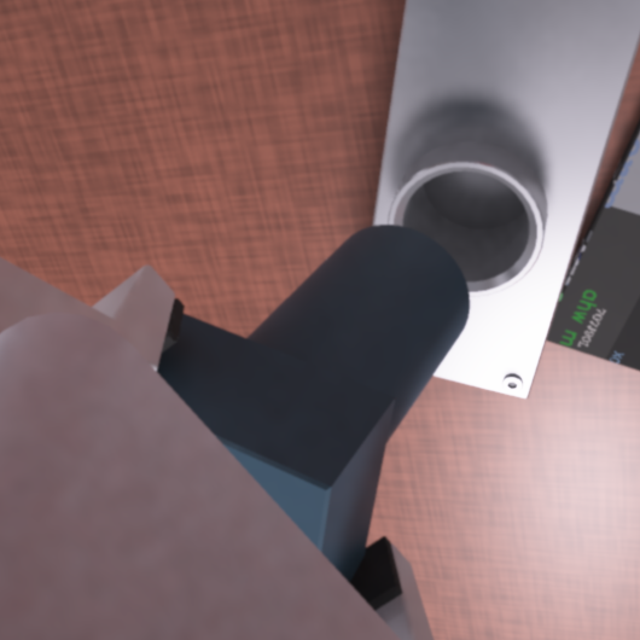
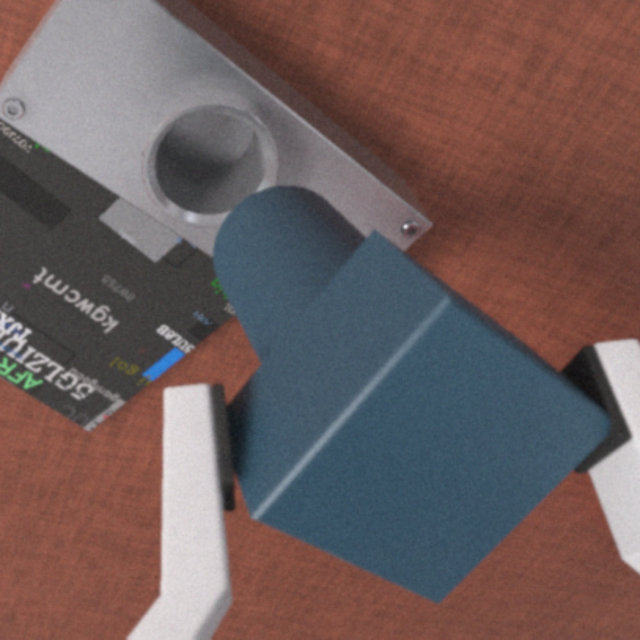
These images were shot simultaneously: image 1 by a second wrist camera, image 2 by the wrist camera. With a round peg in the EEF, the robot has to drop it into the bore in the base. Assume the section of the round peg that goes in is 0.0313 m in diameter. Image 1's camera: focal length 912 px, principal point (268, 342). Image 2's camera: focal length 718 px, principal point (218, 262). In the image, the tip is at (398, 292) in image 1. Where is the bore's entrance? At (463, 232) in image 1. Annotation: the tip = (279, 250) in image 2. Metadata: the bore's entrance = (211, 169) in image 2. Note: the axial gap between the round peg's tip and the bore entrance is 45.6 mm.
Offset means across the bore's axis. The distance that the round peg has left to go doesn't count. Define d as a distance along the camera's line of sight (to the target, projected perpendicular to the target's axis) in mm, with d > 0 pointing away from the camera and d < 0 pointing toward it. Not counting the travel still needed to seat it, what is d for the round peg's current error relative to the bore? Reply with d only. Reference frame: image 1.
-8
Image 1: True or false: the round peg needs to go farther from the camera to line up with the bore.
True
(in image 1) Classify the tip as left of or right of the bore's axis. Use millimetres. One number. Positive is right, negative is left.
-10
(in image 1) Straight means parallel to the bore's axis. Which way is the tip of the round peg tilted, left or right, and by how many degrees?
Right, 11.8 degrees
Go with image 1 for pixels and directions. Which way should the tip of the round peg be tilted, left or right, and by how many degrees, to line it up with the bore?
Left, 11.8 degrees
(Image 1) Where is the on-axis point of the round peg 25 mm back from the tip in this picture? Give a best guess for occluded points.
(347, 353)
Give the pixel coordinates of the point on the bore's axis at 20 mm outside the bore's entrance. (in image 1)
(451, 273)
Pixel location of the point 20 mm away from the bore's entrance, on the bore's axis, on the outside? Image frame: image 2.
(216, 203)
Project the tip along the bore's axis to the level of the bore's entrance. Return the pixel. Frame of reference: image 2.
(255, 164)
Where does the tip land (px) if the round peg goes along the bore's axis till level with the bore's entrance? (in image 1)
(434, 193)
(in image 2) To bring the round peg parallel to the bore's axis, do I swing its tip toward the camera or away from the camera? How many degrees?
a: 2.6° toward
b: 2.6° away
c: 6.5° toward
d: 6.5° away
c
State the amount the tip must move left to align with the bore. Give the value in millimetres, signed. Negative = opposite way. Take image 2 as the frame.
13
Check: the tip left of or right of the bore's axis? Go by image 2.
right
